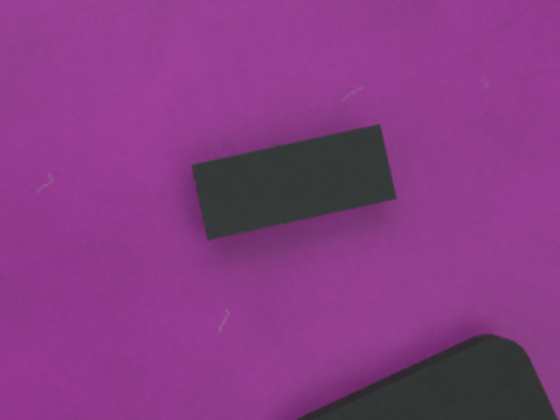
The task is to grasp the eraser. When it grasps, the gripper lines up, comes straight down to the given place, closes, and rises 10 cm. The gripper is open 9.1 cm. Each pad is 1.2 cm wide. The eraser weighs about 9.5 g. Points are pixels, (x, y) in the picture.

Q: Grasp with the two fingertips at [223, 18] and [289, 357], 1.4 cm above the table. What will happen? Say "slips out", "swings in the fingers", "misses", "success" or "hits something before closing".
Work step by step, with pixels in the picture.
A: Way in: clear.
Between the pads: nothing. They close 0.3 cm short of it.
Answer: misses
